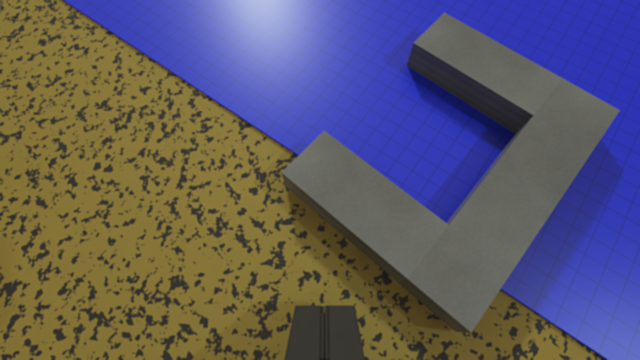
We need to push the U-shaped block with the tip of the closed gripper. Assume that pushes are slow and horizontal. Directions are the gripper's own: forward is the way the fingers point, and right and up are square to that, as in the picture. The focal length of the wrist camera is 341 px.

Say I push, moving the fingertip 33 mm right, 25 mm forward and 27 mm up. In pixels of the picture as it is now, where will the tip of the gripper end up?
(405, 234)

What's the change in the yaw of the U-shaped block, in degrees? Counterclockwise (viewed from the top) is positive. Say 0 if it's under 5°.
0
